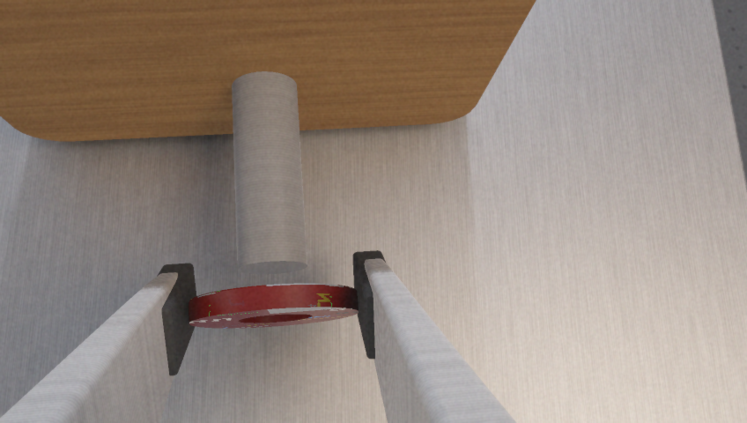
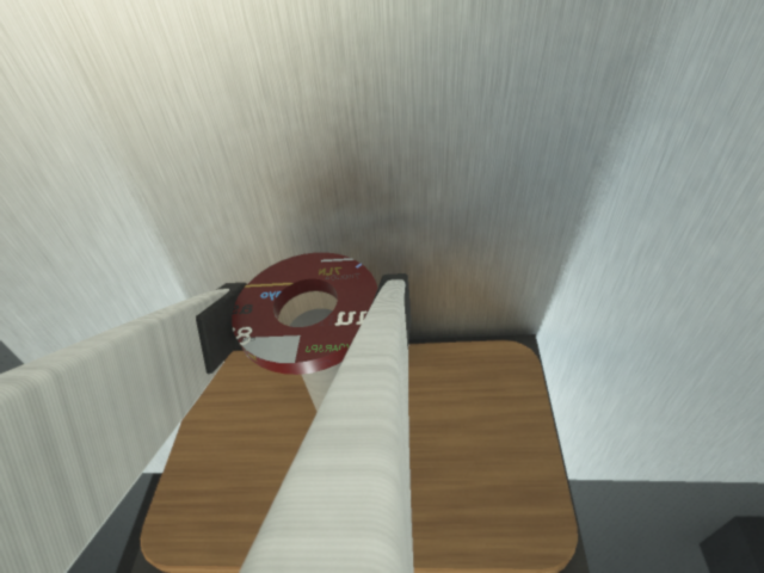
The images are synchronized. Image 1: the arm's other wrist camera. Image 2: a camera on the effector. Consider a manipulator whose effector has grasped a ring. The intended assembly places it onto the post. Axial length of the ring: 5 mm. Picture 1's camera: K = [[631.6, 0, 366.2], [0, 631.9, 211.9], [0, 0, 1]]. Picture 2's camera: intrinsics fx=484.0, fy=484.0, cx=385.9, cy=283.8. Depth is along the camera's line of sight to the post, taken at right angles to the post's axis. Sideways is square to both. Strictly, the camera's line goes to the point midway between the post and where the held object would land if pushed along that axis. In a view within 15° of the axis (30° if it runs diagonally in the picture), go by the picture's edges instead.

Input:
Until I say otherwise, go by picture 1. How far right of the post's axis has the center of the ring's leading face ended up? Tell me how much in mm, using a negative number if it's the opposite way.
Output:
0.1
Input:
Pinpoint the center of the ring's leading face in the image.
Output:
(274, 297)
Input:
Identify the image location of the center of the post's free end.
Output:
(272, 268)
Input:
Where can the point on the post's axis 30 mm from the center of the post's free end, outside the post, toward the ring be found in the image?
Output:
(278, 400)
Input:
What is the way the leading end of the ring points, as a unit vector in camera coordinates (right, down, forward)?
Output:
[-0.08, -0.96, 0.26]
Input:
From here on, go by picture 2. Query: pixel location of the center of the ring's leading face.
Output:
(309, 314)
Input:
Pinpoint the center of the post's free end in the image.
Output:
(315, 330)
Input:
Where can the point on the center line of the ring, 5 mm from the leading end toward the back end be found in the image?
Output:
(305, 301)
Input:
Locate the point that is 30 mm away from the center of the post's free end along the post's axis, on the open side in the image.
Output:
(287, 250)
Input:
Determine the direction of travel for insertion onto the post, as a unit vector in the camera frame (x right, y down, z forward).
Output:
[0.11, 0.70, 0.71]
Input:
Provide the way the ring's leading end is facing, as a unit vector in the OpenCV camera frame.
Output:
[0.11, 0.70, 0.71]
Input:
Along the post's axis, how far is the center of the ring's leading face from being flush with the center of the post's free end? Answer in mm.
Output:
6.9 mm
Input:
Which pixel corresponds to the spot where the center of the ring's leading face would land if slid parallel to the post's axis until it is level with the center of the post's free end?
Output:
(315, 330)
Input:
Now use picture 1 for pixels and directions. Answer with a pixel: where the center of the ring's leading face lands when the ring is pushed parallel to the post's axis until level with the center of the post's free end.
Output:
(273, 267)
